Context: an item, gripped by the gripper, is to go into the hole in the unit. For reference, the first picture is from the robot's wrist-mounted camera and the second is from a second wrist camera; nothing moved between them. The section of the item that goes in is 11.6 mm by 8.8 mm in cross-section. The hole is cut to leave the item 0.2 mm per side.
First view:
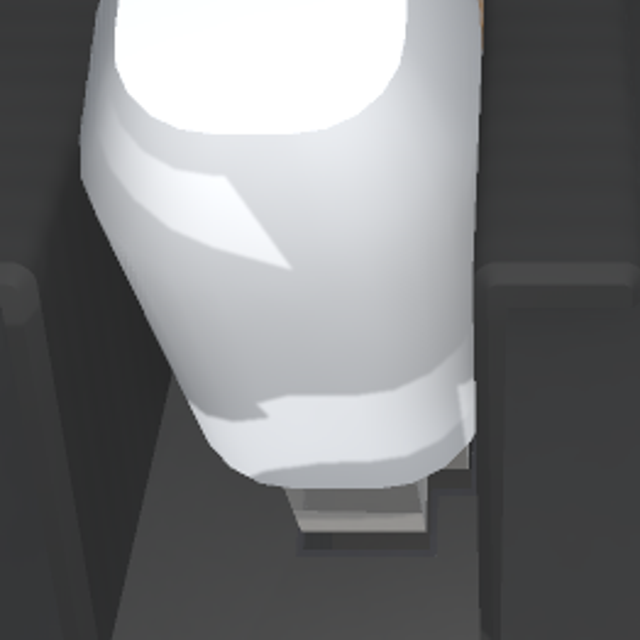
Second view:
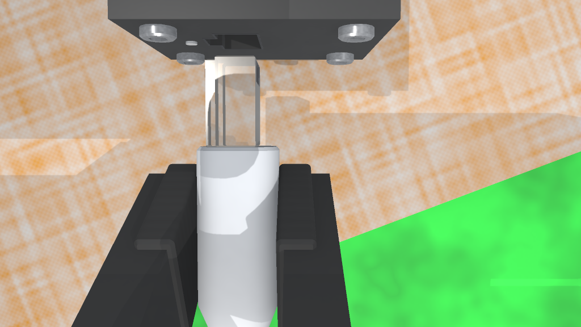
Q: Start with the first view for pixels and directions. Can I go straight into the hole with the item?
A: Yes. It's lined up and straight, so guide it straight in.
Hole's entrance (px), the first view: (371, 441)
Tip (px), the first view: (369, 425)
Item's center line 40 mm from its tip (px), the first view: (290, 100)
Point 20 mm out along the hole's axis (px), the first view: (341, 317)
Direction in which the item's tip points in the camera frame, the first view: [0.00, 0.53, 0.85]
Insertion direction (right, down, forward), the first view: [0.00, 0.53, 0.85]
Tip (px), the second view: (239, 61)
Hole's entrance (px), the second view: (239, 42)
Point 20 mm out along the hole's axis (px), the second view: (240, 155)
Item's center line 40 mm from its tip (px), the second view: (240, 284)
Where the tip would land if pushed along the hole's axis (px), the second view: (238, 41)
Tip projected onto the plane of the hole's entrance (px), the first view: (373, 443)
